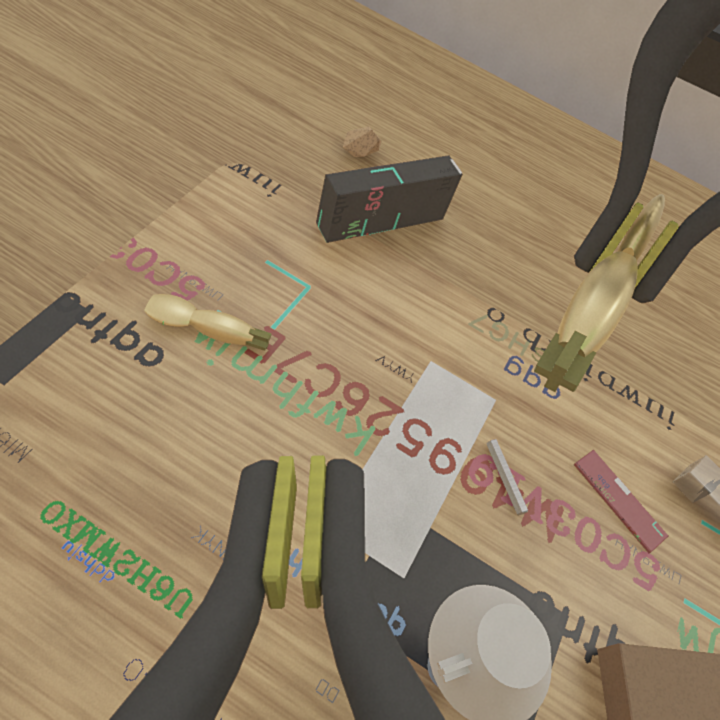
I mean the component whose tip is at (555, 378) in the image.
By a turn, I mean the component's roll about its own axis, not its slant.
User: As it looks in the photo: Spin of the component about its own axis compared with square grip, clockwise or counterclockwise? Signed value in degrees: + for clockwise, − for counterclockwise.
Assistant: -6
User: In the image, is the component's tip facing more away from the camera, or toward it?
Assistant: toward
